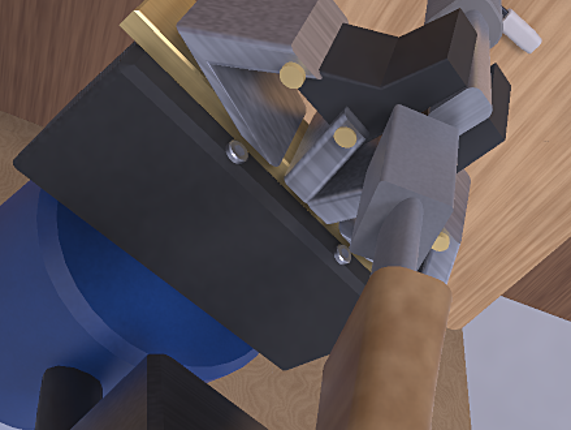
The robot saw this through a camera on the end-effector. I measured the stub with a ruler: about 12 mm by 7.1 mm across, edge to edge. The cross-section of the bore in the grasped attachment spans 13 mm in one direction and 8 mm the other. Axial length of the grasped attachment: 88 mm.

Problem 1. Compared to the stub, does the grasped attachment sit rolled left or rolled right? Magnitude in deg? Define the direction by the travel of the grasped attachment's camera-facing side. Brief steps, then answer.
Across its leading end, its midline runs from (379, 139) to (442, 164)
Matched to the stub, that would run from (390, 127) to (431, 174)
So it's rolled about 31° left
Answer: 31° left
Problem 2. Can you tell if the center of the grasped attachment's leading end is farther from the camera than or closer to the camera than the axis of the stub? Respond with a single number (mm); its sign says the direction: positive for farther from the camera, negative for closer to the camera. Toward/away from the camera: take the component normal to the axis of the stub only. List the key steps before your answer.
Leading end at (411, 152), stub at (459, 114)
Gap along the axis ≈ 1.6 mm
Pushed straight on, it lands at (412, 147)
Its miss has a component of 37.1 px farther from the camera
Scale that way ≈ 4.65 px/mm
Offset = 37.1 / 4.65 = 8.0 mm
Answer: 8.0
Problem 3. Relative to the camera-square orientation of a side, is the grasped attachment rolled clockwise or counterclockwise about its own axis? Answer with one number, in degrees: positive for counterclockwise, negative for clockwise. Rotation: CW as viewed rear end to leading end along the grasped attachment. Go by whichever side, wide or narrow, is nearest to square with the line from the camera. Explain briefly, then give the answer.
Across its leading end, its midline runs from (379, 139) to (442, 164)
Square to the camera, that would run from (378, 146) to (444, 157)
So it's rolled about 14° clockwise
Answer: -14
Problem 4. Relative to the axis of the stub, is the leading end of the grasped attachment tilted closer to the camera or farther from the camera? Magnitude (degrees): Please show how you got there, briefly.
If it were straight, the grasped attachment would be seen about 31° from end-on
It's seen about 36° from end-on
Its rear end leans 36 - 31 = 5° farther from the camera, so its leading end points closer to the camera
Answer: 5° closer
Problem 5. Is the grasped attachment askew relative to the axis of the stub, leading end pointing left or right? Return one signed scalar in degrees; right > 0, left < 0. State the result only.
1
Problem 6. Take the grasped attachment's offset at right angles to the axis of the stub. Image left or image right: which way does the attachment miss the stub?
Image left
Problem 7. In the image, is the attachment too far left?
Yes
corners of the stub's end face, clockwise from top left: (423, 117), (476, 83), (496, 112), (444, 144)
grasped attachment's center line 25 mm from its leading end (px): (397, 239)
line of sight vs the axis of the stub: 28°
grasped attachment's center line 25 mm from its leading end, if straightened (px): (400, 231)
